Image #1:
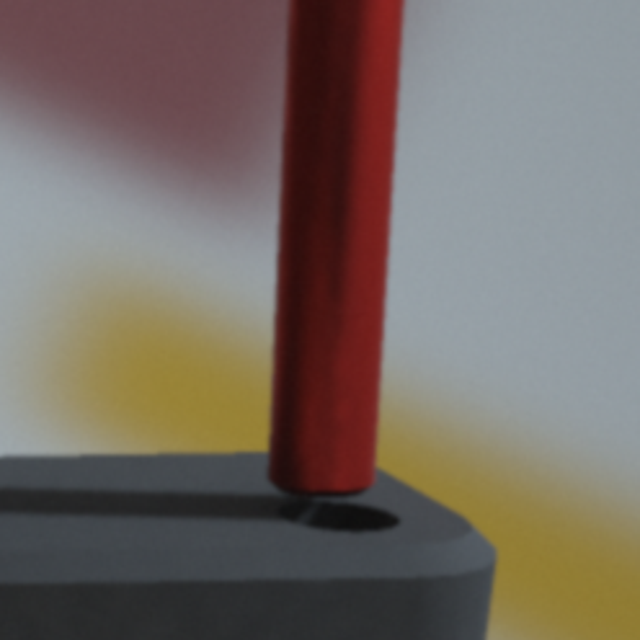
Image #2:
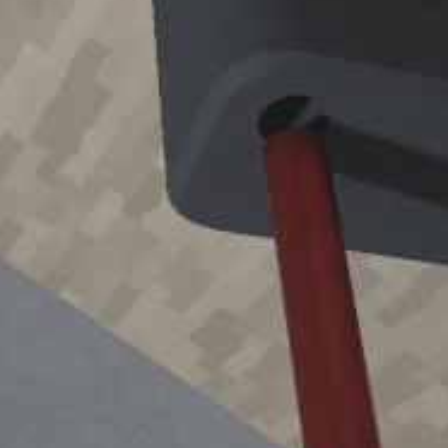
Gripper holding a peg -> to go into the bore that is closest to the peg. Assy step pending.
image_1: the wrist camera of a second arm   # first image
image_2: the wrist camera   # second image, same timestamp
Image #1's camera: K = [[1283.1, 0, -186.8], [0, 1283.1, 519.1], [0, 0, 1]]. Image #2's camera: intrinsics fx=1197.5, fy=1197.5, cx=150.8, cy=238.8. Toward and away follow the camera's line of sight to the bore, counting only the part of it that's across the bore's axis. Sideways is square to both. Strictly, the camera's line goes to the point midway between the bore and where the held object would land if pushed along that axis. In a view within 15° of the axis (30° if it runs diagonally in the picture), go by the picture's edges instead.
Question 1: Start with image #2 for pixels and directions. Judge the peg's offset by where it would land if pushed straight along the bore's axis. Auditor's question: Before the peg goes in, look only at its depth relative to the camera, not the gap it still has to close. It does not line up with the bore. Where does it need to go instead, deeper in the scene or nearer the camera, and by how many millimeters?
Nearer the camera, 2 mm
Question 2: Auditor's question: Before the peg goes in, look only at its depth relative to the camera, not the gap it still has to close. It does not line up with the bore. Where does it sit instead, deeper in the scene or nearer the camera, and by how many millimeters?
Deeper in the scene, 2 mm
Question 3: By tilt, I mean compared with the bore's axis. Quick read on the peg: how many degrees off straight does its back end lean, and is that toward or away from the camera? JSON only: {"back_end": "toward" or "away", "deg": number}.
{"back_end": "away", "deg": 3.1}
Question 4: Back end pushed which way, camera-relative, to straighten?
Toward the camera.
